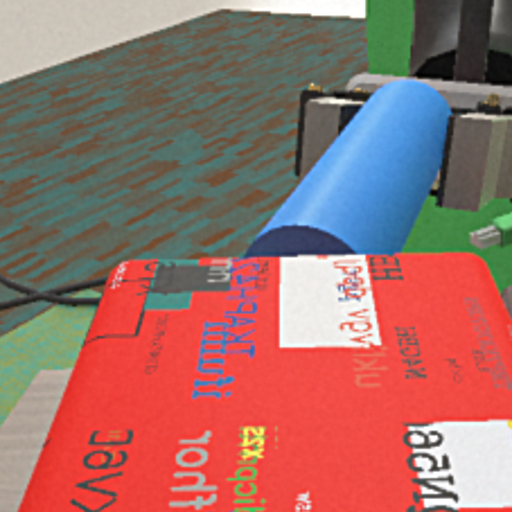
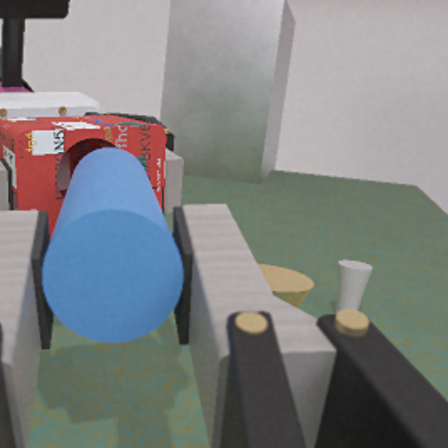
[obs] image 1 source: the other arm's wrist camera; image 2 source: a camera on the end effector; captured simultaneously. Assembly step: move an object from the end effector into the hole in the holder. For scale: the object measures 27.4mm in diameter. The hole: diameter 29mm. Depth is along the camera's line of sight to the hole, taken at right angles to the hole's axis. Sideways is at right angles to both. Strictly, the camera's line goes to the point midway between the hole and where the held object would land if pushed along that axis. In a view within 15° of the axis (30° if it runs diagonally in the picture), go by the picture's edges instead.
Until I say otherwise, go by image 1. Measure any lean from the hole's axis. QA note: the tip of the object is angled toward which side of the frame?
Left
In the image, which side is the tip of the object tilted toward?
Left
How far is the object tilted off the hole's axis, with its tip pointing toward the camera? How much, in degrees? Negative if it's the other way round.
0
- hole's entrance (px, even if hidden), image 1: (303, 353)
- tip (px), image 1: (305, 290)
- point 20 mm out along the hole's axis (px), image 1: (301, 295)
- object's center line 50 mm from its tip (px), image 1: (367, 190)
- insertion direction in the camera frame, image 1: [0.02, 0.57, -0.82]
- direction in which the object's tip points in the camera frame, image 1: [-0.30, 0.56, -0.77]
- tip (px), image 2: (109, 186)
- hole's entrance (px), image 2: (92, 175)
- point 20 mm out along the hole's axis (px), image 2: (109, 184)
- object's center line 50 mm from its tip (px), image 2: (110, 220)
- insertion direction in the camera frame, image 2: [-0.32, -0.25, 0.91]
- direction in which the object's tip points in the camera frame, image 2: [0.00, -0.26, 0.97]
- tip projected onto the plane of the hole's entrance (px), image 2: (91, 175)
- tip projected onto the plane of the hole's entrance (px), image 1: (308, 354)
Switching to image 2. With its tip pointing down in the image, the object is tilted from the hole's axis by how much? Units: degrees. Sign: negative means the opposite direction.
-9
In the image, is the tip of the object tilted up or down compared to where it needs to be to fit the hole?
up
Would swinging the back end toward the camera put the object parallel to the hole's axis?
no
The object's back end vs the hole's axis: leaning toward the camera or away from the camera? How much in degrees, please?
toward, 16°
